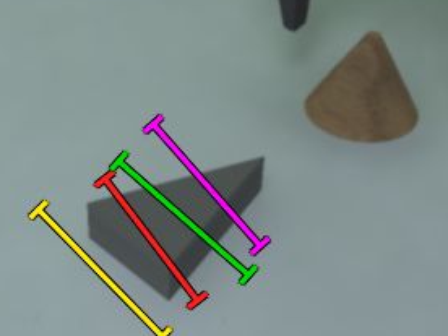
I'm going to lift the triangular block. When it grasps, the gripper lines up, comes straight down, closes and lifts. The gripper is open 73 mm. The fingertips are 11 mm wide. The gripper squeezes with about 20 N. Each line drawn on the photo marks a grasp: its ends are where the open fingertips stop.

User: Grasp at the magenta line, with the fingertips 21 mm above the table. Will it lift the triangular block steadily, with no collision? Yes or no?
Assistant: No
